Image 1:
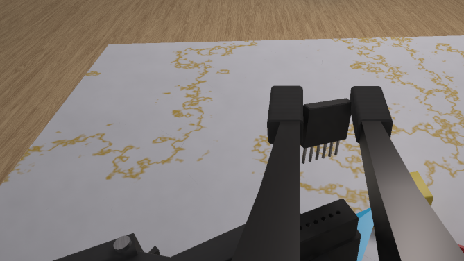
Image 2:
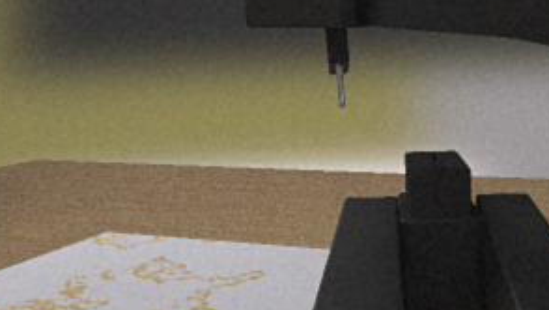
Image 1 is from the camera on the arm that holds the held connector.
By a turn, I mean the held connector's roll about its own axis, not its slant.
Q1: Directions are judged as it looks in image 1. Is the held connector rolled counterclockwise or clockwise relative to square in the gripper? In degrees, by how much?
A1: Counterclockwise, 31.1°
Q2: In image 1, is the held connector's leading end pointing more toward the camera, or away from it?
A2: Away
